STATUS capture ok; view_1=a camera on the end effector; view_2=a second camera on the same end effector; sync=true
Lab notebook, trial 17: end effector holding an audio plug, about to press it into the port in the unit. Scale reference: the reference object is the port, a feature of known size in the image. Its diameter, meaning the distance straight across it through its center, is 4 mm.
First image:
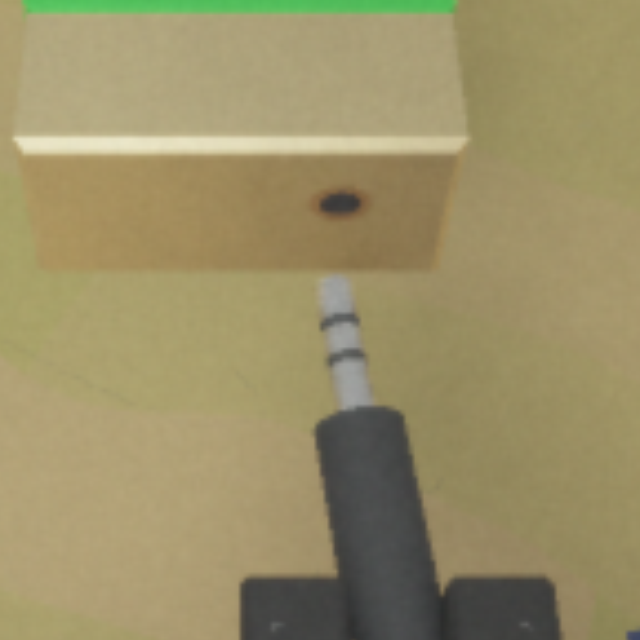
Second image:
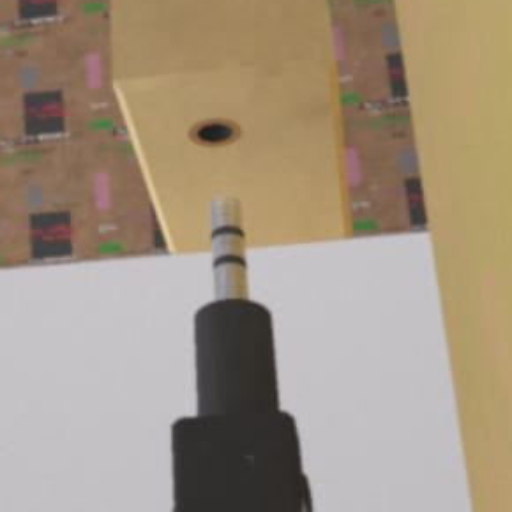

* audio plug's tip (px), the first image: (331, 281)
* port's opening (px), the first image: (340, 203)
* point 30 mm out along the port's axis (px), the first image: (359, 517)
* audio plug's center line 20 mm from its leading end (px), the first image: (371, 494)
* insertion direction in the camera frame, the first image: [0.00, -0.77, 0.64]
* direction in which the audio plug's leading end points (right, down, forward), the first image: [-0.12, -0.76, 0.63]
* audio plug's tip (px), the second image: (225, 201)
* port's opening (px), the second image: (214, 132)
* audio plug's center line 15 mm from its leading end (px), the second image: (233, 328)
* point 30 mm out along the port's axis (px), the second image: (233, 402)
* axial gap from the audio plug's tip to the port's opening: 8 mm
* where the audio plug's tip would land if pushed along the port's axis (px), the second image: (221, 137)
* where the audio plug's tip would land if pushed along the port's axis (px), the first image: (327, 206)
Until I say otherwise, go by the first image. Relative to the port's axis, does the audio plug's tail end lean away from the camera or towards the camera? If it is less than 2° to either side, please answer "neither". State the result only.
neither
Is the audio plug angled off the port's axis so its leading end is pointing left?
yes
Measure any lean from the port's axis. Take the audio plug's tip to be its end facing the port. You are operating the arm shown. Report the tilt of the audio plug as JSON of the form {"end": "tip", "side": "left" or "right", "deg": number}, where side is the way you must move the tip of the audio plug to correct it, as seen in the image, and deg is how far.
{"end": "tip", "side": "right", "deg": 6.7}
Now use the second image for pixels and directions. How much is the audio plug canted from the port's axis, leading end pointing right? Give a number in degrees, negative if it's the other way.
0.5
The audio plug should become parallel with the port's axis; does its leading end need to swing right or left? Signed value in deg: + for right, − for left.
-0.5
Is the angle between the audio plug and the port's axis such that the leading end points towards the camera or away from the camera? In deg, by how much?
6.7° away
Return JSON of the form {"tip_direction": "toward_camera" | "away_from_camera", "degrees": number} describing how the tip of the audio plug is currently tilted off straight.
{"tip_direction": "away_from_camera", "degrees": 6.7}
